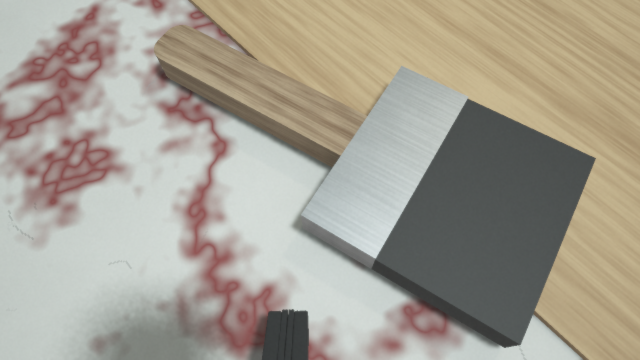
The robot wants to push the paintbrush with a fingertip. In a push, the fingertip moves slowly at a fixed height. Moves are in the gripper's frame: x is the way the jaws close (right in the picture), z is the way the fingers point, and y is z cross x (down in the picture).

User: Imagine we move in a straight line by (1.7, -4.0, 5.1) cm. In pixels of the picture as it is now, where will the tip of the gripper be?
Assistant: (340, 126)

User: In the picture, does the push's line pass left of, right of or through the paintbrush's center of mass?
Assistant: Left of it

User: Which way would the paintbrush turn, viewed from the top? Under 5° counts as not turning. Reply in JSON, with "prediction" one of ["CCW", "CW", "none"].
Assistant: {"prediction": "CW"}

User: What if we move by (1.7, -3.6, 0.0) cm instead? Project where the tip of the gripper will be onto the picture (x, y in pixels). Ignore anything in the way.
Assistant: (349, 214)
